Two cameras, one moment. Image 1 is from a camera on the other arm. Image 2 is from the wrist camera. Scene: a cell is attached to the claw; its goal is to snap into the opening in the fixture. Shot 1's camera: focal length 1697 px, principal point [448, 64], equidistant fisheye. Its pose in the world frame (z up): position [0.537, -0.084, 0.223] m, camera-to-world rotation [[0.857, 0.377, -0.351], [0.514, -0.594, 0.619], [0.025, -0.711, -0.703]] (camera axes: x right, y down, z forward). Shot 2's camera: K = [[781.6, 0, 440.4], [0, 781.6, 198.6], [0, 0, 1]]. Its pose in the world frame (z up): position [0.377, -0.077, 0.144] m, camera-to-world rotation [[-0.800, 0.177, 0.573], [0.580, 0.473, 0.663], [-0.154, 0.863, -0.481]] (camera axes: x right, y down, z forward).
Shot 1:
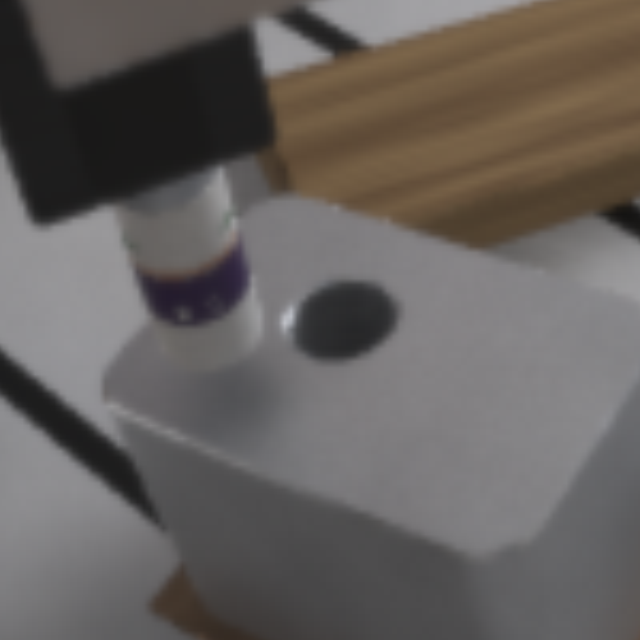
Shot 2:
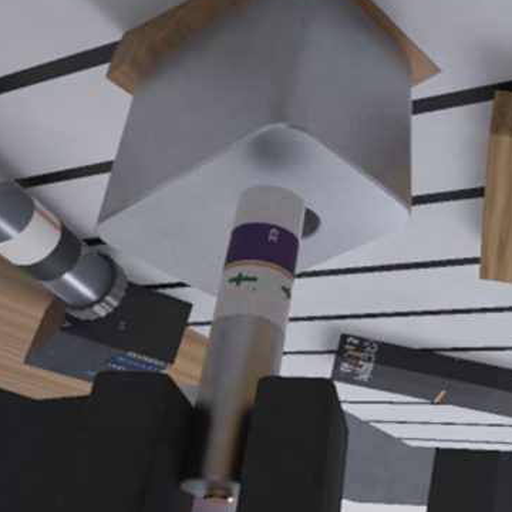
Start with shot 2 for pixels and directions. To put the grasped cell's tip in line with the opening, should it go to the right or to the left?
Right

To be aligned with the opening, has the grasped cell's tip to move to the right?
Yes

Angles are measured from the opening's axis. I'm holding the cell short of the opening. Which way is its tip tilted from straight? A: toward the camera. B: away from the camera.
A

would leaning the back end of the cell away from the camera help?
no

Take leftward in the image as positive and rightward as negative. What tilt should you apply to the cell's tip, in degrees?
2°

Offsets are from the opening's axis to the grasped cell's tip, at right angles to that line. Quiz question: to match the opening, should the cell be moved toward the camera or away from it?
Away from it

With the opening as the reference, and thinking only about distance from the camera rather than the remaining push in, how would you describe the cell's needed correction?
Further from the camera

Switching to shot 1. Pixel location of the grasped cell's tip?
[211, 333]

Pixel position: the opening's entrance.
[341, 318]

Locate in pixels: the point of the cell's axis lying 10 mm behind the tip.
[189, 263]

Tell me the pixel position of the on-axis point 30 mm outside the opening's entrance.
[274, 89]

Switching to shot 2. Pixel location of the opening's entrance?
[287, 222]

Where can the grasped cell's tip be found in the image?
[272, 202]

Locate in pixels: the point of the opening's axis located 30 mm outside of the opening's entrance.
[269, 384]

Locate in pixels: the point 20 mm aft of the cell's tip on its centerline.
[251, 317]

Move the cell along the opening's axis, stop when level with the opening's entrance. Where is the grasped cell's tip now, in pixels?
[275, 177]

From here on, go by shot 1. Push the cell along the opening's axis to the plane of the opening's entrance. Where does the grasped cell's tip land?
[223, 366]
